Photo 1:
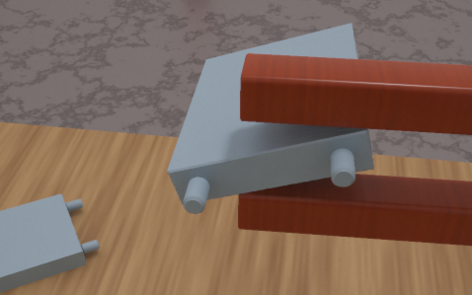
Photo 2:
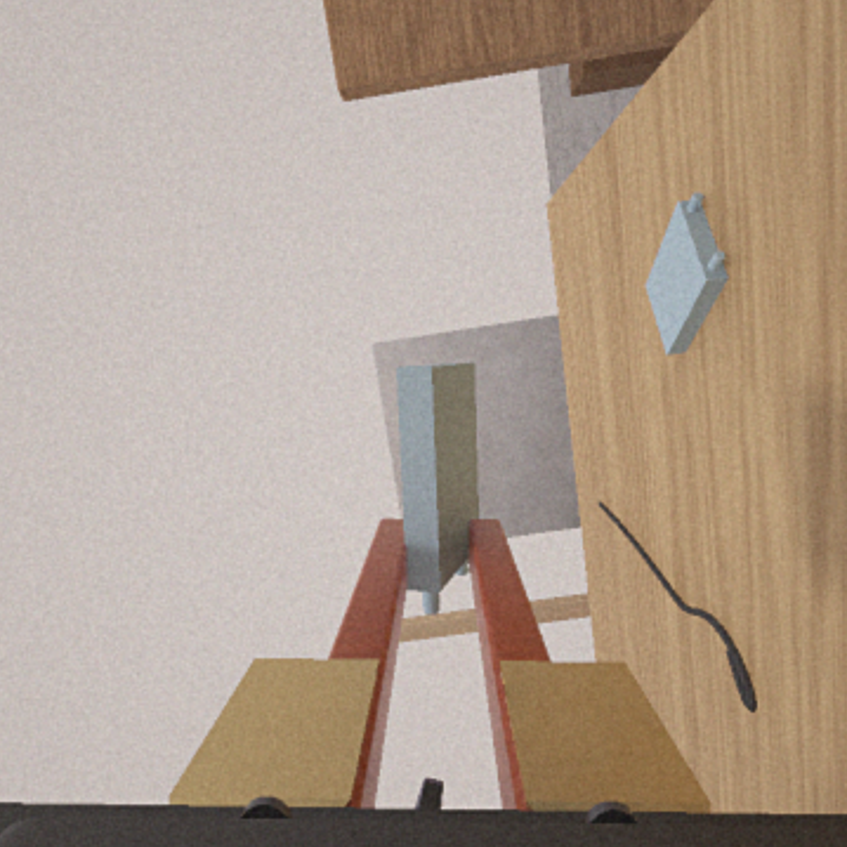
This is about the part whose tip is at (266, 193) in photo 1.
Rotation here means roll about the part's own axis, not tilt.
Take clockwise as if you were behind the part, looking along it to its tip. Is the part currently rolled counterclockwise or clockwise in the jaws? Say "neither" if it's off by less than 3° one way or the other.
Clockwise

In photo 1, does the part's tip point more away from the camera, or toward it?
Toward

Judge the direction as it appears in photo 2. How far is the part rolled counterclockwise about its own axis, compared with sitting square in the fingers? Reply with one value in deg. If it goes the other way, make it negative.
-18

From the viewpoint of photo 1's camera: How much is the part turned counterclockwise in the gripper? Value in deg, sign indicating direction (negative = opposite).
18
